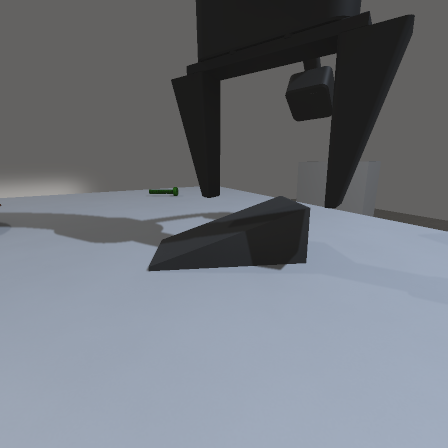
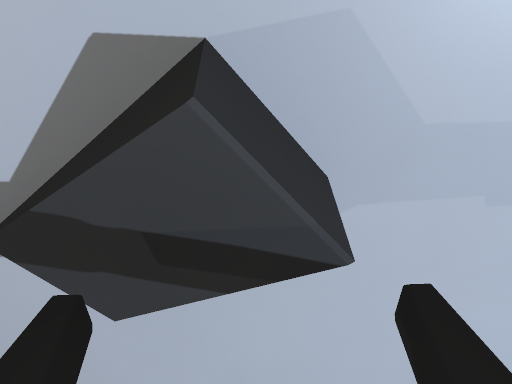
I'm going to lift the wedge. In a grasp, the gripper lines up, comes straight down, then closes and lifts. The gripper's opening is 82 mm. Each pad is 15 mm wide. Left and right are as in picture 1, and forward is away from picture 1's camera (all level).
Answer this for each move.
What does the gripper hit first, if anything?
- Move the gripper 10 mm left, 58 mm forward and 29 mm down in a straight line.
The wedge
